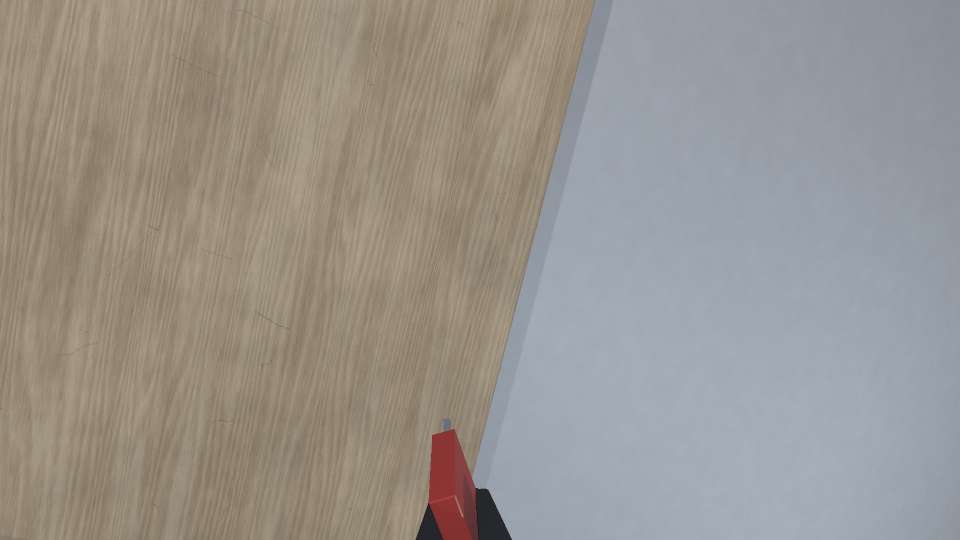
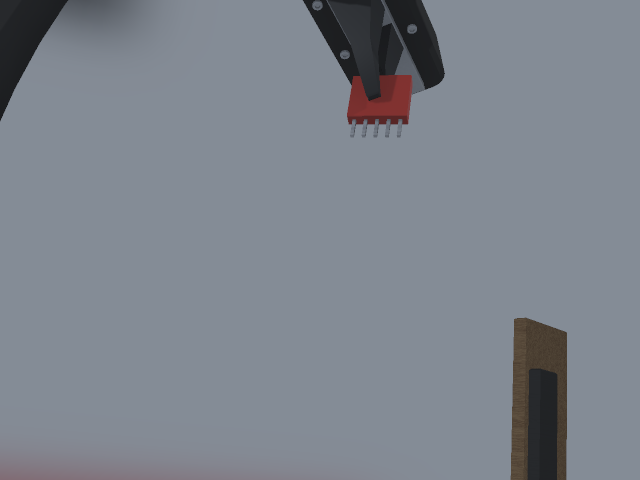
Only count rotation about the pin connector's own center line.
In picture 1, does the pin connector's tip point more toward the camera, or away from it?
away
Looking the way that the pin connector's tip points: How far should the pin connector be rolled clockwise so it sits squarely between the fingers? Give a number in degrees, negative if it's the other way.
14
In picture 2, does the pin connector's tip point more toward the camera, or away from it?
toward
